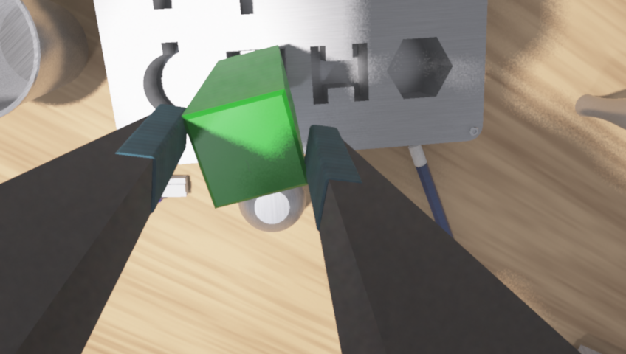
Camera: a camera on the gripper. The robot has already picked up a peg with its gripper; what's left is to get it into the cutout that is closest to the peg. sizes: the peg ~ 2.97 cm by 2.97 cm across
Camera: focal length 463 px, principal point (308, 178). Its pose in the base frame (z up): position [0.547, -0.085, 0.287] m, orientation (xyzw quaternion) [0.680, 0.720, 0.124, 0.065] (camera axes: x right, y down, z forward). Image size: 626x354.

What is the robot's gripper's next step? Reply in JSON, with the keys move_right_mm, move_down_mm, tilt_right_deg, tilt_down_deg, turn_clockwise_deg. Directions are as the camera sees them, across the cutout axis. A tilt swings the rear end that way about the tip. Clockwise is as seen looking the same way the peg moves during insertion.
{"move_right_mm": 0.2, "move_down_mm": 0.2, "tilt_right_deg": 0, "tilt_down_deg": -7, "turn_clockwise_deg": 11}

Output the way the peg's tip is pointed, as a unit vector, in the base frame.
[-0.13, -0.01, -0.99]

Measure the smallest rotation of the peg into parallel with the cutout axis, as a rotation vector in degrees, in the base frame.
[1, -7, 0]

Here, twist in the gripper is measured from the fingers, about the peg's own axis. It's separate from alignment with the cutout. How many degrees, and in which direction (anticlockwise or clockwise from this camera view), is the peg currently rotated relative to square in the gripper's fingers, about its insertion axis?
23°, anticlockwise

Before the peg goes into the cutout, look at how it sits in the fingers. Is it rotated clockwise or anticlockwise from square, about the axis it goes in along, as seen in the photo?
It's rotated anticlockwise from square.

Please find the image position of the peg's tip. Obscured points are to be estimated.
(256, 82)

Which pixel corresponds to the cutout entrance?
(258, 79)

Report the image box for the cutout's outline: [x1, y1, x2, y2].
[226, 48, 289, 110]

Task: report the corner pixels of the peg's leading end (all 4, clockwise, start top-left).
(221, 61), (276, 47), (290, 101), (238, 115)

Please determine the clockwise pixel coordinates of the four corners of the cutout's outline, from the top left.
(226, 52), (284, 48), (289, 106), (233, 110)

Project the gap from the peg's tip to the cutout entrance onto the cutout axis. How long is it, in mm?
Unclear when looking along the axis: about 14 to 40 mm. A look from the side would help.

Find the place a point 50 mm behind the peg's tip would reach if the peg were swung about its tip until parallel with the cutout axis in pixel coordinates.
(252, 90)

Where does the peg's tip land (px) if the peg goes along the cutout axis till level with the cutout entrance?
(258, 79)
